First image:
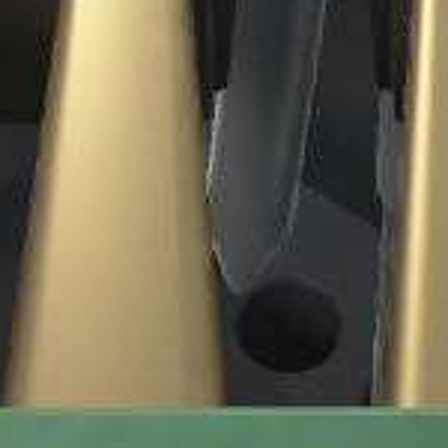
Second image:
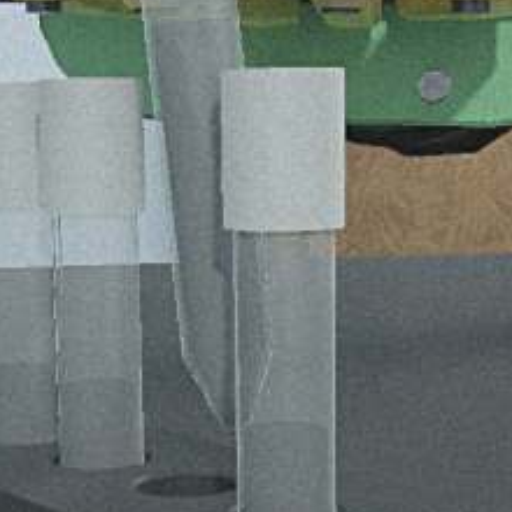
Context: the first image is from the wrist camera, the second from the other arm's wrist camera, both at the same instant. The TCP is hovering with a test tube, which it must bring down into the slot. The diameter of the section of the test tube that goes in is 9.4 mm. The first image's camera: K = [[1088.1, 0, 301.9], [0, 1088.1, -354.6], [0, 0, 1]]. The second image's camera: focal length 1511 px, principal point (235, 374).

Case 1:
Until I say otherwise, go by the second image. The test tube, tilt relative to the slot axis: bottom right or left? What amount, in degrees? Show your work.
Bottom at (237, 432)
30 mm back along its center line: (204, 141)
If it were straight, that would be at (232, 140)
The difference has a component of 27.9 px left
At about 9.97 px/mm, that's 27.9 / 9.97 = 2.8 mm
Its upper end leans asin(2.8 / 30) = 5° that way, so its bottom points right
Answer: Right, 5°
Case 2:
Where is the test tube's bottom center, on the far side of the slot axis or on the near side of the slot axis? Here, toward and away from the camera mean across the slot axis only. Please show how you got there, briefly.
The second image: bottom at (237, 432), slot at (187, 482)
The first image: bottom at (239, 284), slot at (289, 322)
Let g be the gap along the axis, d the offset away from the second image's camera, and s the offset to the right in the second image
s ≈ 5.3 mm
In the second image it looks 5.1 mm out along the axis: 0.97 g + 0.24 d = 5.1
In the first image it looks 3.2 mm out along the axis: 0.67 g - 0.71 d - 0.21 s = 3.2
Solving: g = 5.5 mm, d = -0.9 mm
Answer: Near side
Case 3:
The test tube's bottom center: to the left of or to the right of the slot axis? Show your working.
Bottom at (237, 432), slot at (187, 482)
Gap along the axis ≈ 5.4 mm
Pushed straight in, it lands at (238, 483)
Its miss has a component of 51.0 px right
Scale that way ≈ 9.57 px/mm
Offset = 51.0 / 9.57 = 5.3 mm
Answer: Right
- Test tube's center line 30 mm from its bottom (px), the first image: (272, 38)
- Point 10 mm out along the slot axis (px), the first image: (291, 246)
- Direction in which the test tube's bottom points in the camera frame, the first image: [-0.12, 0.96, 0.26]
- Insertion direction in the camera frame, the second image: [0.02, 0.99, 0.17]
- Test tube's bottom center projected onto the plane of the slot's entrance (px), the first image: (238, 325)
